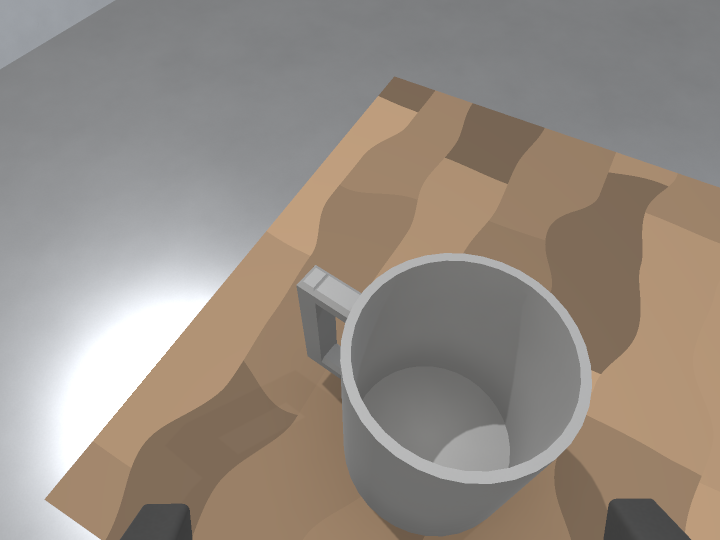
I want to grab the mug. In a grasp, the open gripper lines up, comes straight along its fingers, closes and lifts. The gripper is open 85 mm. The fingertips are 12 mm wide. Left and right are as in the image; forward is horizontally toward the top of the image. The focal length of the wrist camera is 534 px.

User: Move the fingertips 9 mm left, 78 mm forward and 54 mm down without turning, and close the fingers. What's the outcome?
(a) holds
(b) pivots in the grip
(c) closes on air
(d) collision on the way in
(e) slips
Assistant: a

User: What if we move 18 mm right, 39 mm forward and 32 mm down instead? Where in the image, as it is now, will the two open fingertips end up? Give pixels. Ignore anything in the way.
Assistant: (301, 401) and (587, 399)

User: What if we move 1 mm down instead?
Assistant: (193, 528) and (603, 523)

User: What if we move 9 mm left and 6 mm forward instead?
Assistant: (152, 496) and (555, 492)

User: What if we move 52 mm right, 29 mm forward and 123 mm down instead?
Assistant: (397, 502) and (596, 499)

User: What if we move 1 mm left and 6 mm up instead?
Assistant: (178, 522) and (614, 516)

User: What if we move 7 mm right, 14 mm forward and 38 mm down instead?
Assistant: (261, 496) and (566, 493)
